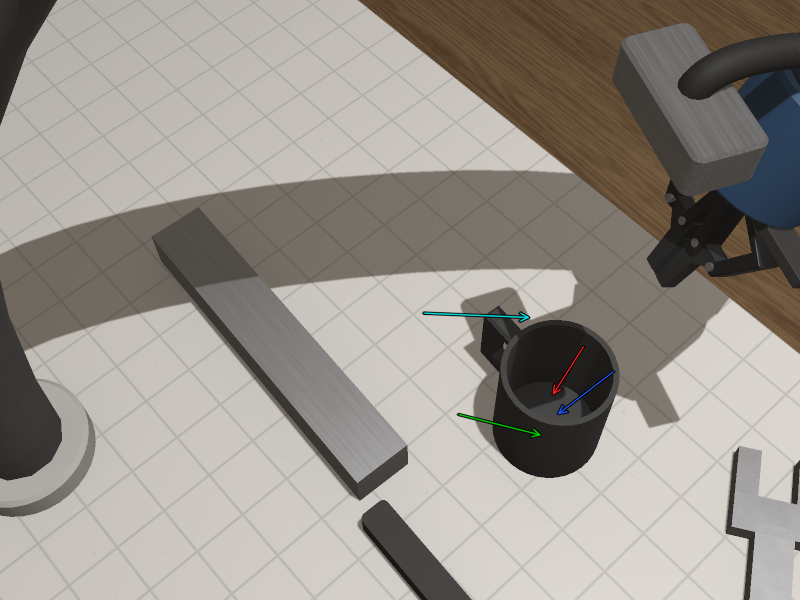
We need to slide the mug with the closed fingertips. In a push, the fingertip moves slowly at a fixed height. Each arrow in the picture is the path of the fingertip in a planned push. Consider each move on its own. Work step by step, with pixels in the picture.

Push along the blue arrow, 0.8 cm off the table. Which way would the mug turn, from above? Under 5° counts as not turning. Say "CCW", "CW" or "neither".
Center of mass: [544, 397]
Path: [613, 371] to [558, 413]
Looking along the push, its line passes 0.6 cm left of the center of mass.
Pushing on the left turns it clockwise.
Answer: CW

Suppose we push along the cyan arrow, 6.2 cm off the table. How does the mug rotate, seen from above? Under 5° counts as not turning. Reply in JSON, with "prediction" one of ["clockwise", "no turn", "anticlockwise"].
Center of mass: [544, 397]
Path: [423, 313] to [528, 317]
Looking along the push, its line passes 4.3 cm left of the center of mass.
Pushing on the left turns it clockwise.
Answer: {"prediction": "clockwise"}
